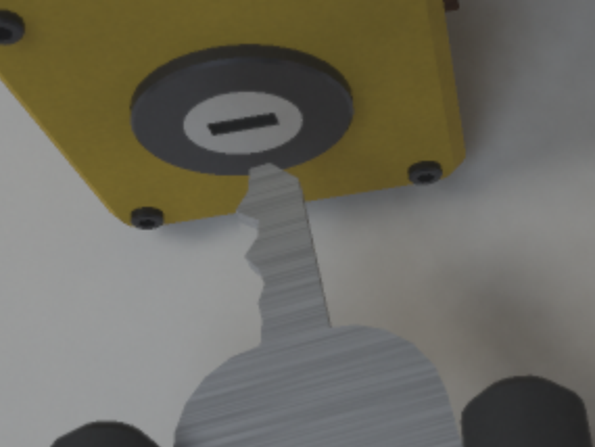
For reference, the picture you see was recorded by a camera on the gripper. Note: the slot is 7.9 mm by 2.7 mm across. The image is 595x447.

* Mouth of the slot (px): (243, 123)
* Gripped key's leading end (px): (262, 172)
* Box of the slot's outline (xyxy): [206, 111, 279, 135]
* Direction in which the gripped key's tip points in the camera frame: [-0.17, -0.79, 0.59]
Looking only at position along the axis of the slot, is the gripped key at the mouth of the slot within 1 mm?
No
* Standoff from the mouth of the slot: 7.9 mm
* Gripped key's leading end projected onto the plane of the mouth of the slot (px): (258, 109)
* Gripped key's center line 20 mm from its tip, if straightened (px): (275, 348)
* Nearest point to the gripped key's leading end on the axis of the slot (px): (247, 185)
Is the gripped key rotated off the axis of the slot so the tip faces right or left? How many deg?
5 degrees left
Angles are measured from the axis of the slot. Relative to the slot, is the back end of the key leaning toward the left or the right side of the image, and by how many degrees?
Toward the right side, 5 degrees
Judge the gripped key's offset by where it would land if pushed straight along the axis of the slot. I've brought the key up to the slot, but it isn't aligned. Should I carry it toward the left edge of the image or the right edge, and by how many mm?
The left edge, 1.8 mm
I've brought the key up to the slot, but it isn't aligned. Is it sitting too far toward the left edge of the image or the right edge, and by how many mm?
The right edge, 1.8 mm
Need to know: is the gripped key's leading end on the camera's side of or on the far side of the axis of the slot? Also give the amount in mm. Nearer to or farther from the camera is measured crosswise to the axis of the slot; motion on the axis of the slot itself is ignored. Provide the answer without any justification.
2.9 mm to the camera's side
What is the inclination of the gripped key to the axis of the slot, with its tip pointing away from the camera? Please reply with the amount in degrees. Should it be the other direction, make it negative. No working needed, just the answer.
+11
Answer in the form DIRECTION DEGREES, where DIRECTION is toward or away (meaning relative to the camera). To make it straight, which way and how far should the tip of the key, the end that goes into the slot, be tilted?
toward 11
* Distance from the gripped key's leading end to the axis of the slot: 3.4 mm
